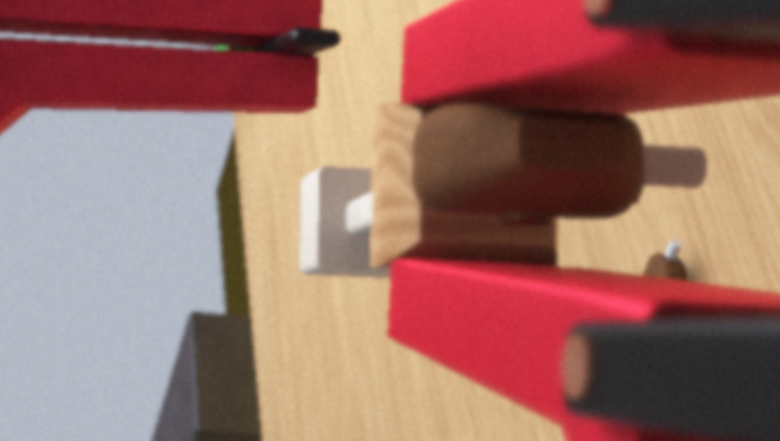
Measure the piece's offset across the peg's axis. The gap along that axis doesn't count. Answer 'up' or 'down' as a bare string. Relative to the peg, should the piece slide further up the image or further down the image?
up
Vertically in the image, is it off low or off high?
Low
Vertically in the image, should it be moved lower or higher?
Higher
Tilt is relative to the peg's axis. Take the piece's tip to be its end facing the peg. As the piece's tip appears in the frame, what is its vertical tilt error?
Tip tilted down
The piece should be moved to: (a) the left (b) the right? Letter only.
b
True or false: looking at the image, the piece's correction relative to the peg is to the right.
True
